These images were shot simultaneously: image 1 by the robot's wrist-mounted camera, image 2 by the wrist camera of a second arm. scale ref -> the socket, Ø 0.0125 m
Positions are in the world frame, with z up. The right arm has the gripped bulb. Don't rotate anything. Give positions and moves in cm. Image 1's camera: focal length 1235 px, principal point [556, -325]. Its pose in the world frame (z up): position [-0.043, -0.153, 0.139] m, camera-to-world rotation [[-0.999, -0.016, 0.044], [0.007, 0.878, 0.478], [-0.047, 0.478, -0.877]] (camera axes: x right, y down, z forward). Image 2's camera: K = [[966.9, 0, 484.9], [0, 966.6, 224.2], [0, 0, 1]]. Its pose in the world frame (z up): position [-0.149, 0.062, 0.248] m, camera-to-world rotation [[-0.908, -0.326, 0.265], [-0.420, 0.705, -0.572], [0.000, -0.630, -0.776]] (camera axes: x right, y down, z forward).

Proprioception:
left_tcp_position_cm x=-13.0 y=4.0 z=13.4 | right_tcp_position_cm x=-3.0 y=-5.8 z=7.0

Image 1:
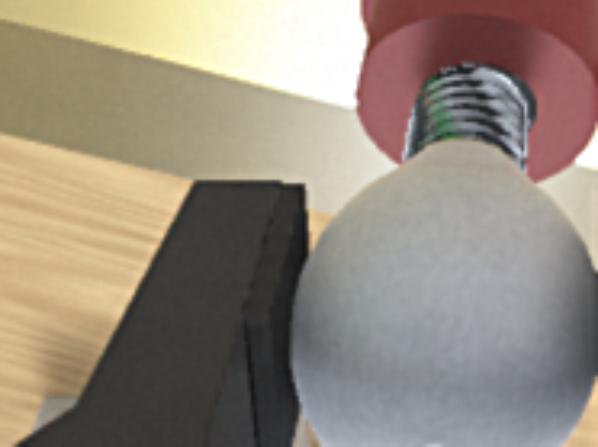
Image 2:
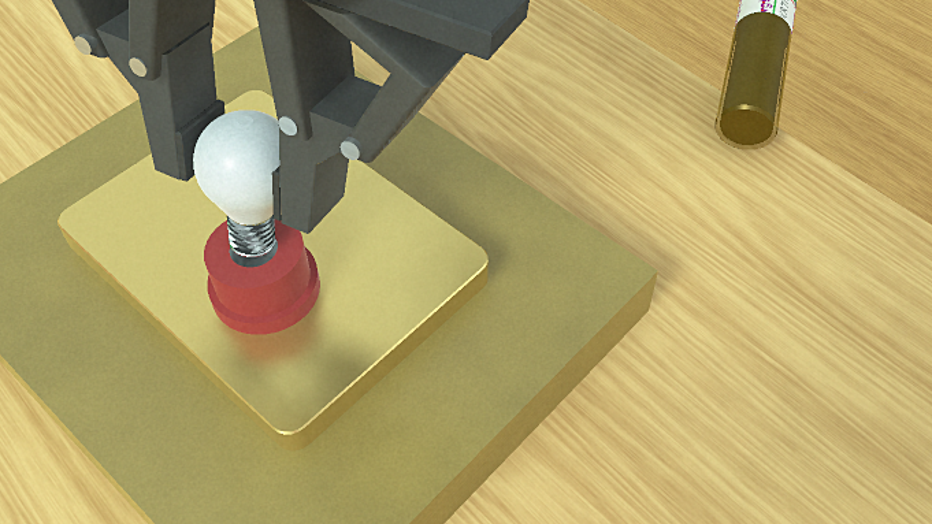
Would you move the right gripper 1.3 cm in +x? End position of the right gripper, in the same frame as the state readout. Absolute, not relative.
x=-1.7 y=-5.8 z=7.0
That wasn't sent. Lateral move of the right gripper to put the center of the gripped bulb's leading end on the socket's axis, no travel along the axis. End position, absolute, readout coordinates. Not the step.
x=-3.1 y=-5.7 z=7.0
